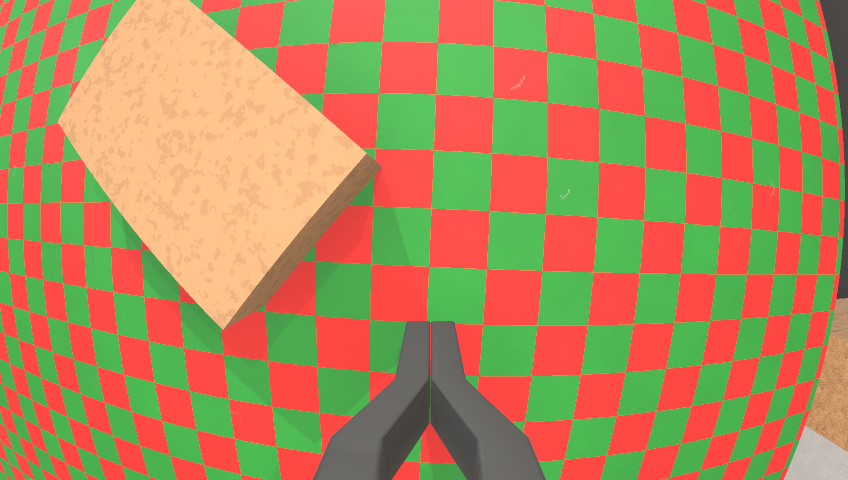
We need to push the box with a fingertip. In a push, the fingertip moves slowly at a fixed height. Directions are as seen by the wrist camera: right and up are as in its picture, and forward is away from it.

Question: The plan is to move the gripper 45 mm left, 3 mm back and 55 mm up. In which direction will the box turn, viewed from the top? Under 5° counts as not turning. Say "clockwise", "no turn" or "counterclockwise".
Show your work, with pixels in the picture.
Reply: The push goes from (430, 348) to (270, 154).
In the picture, it goes mostly up.
The center of mass is at (199, 137). Projected to the push's height, it's at (205, 139).
The push's line passes right of the center of mass.
Pushing up, right of the center of mass, turns it counterclockwise.
Answer: counterclockwise
